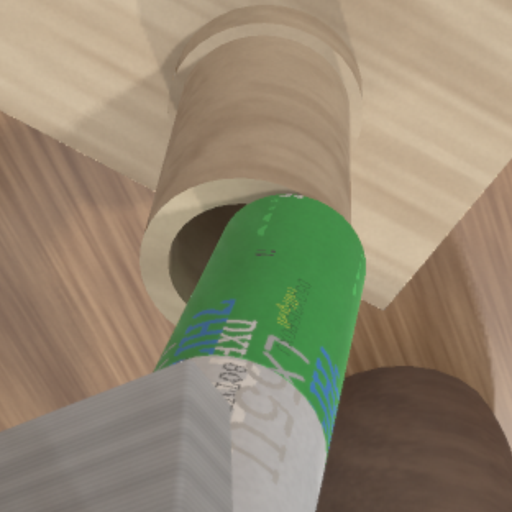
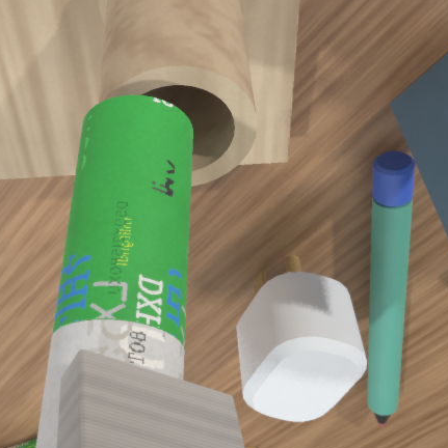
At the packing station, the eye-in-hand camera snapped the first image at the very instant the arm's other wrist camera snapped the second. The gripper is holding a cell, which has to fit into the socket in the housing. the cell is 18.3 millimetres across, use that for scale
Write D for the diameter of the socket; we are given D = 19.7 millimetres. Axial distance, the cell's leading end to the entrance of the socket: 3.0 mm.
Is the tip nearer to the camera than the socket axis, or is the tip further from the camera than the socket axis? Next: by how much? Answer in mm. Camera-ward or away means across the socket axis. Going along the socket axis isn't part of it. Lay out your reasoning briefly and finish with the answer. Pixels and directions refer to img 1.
Img 1: tip at (291,261), socket at (244,268)
Img 2: tip at (137,130), socket at (176,131)
Let g be the gap along the axis, d the offset away from img 1's camera, and s the offset to the right in img 1
s ≈ 5.8 mm
In img 1 it looks -1.7 mm out along the axis: 0.59 g + 0.81 d - 0.03 s = -1.7
In img 2 it looks -0.5 mm out along the axis: 0.65 g - 0.35 d - 0.67 s = -0.5
Solving: g = 3.0 mm, d = -4.1 mm
Answer: Nearer, 4.1 mm
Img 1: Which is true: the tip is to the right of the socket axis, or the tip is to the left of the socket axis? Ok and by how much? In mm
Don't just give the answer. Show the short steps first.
Tip at (291,261), socket at (244,268)
Gap along the axis ≈ 3.0 mm
Pushed straight in, it lands at (292,247)
Its miss has a component of 46.0 px to the right
Scale that way ≈ 7.94 px/mm
Offset = 46.0 / 7.94 = 5.8 mm
Answer: Right, 5.8 mm
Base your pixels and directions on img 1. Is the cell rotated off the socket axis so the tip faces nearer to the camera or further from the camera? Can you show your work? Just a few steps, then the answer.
If it were straight, the cell would be seen about 36° from end-on
It's seen about 28° from end-on
Its rear end leans 36 - 28 = 8° nearer to the camera, so its tip points further from the camera
Answer: Further
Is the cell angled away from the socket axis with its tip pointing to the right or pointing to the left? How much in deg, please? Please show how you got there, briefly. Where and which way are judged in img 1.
Tip at (291,261)
30 mm back along its center line: (244,394)
If it were straight, that would be at (279,434)
The difference has a component of 39.1 px to the left
At about 10.05 px/mm, that's 39.1 / 10.05 = 3.9 mm
Its rear end leans asin(3.9 / 30) = 7° that way, so its tip points to the right
Answer: Right, 7 degrees
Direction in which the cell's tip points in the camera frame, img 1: [0.25, -0.35, 0.90]
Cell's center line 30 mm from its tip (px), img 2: (122,294)
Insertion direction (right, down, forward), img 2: [0.06, -0.73, 0.68]
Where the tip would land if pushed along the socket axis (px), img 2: (137,118)
